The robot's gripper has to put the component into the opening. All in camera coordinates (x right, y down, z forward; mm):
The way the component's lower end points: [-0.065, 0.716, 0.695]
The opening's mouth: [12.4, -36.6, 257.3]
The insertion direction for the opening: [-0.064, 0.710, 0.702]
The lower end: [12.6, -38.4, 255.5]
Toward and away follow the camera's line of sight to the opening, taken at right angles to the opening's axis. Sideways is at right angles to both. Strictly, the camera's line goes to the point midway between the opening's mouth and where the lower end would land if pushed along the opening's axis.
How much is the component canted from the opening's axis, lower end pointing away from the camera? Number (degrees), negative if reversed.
-0.5

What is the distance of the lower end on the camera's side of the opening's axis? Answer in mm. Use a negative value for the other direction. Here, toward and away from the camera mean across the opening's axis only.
0.0

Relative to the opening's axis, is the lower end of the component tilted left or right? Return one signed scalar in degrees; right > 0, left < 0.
0.0
